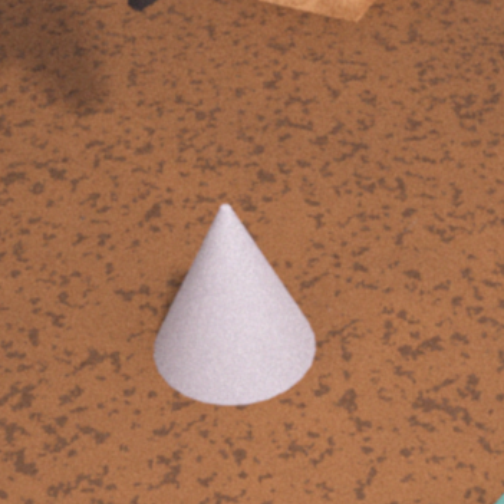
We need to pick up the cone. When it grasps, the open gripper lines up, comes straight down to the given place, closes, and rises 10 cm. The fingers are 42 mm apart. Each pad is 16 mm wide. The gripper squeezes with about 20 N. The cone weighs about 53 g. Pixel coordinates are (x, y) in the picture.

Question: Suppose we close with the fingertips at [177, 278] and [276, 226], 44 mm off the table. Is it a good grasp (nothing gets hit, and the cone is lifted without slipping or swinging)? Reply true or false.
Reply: true
